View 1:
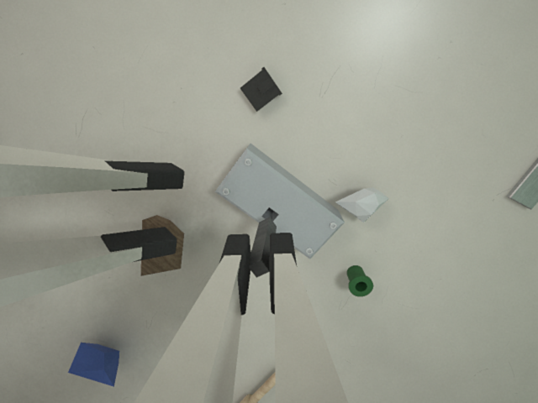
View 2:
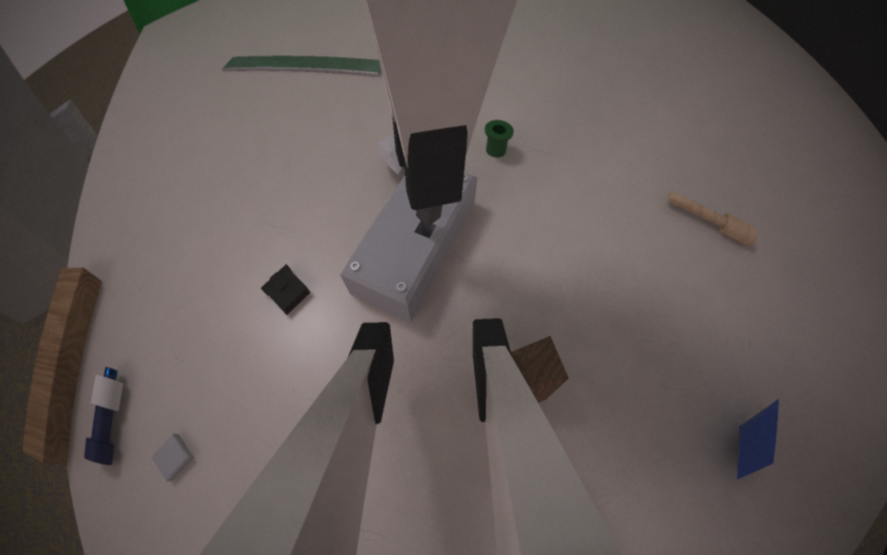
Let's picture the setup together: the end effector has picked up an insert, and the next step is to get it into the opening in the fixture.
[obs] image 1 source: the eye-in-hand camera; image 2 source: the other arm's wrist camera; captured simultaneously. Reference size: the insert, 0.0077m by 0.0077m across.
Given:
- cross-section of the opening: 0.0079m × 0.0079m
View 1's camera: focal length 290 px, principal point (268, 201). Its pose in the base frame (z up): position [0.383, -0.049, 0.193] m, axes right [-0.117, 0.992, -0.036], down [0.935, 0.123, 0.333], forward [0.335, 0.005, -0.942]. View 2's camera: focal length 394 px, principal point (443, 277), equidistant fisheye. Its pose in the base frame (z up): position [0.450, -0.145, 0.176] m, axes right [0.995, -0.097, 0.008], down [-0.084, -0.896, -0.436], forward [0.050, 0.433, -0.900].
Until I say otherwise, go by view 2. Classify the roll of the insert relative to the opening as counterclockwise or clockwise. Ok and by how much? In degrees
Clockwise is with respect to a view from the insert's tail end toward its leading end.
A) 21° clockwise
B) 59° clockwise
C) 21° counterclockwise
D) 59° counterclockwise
A
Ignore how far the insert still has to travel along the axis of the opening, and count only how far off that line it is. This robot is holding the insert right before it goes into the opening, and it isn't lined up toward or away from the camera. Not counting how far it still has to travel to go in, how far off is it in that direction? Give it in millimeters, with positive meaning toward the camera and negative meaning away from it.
+1 mm
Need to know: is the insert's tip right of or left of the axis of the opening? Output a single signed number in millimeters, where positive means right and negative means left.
+2
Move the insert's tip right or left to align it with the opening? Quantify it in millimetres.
Left, 2 mm
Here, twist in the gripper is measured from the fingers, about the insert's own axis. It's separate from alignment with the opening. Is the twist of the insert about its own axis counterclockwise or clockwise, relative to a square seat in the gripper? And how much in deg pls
Counterclockwise, 30°
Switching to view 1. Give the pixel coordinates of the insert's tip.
(267, 224)
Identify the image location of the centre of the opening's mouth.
(270, 215)
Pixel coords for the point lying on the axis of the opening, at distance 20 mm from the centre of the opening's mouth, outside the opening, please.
(269, 228)
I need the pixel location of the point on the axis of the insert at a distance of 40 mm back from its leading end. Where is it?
(259, 263)
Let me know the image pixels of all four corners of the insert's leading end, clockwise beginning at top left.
(259, 222), (269, 216), (276, 226), (265, 231)
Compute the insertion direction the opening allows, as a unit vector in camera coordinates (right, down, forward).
[0.04, -0.33, 0.94]
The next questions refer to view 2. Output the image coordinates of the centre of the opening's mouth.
(425, 228)
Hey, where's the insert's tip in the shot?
(428, 216)
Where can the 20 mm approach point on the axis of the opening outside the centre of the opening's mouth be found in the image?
(423, 202)
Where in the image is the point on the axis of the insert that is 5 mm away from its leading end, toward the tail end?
(428, 210)
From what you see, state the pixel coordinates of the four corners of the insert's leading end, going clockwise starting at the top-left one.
(415, 216), (428, 206), (440, 217), (427, 227)
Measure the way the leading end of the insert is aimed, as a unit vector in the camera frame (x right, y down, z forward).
[-0.09, 0.40, 0.91]
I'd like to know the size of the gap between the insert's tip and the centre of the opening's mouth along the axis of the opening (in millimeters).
10 mm
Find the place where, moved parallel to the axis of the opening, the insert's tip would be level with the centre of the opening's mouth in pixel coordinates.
(428, 230)
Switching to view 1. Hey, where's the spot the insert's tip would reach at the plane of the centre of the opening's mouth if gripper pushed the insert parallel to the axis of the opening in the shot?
(268, 217)
